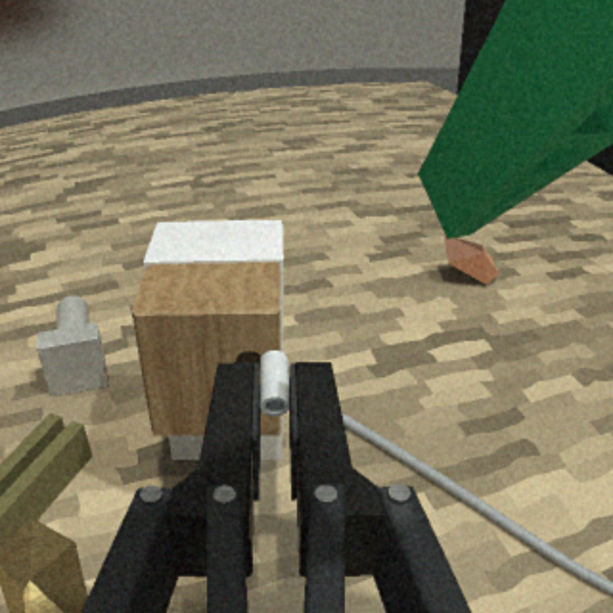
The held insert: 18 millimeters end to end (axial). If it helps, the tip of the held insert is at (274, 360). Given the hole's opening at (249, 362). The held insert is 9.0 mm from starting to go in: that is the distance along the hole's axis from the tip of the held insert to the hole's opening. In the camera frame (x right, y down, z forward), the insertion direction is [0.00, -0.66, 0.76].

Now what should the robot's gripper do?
Swing the held insert's rear end 5° to the near side, pivoting on its tip. Move the held insert 7.3 mm left and 7.6 mm to the far side. Then push it straight in.
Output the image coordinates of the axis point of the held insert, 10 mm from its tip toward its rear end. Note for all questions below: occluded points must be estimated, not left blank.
(274, 385)
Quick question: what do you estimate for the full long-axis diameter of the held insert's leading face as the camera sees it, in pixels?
28
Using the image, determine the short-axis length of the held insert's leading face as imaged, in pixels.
20
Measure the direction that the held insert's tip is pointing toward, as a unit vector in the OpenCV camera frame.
[-0.01, -0.72, 0.69]
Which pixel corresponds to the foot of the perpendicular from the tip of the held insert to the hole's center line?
(248, 381)
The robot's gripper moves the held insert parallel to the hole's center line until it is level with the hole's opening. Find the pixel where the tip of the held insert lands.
(274, 342)
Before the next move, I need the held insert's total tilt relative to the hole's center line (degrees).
5
